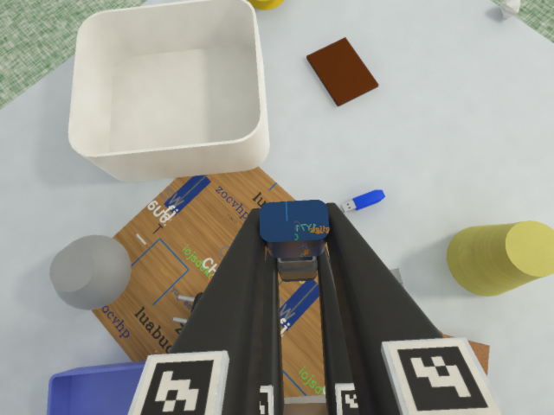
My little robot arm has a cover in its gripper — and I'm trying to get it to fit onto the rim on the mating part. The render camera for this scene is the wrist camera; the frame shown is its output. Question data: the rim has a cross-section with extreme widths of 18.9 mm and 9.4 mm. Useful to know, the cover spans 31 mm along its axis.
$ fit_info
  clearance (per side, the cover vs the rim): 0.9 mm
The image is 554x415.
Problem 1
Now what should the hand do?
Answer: It's lined up and straight, so slide it straight on.
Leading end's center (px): [296, 240]
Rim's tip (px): [296, 252]
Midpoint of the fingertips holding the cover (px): [294, 219]
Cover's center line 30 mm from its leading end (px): [293, 220]
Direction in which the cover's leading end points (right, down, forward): [0.08, 0.32, 0.94]
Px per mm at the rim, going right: 2.0
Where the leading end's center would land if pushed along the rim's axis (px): [297, 254]
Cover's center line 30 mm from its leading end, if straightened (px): [294, 220]
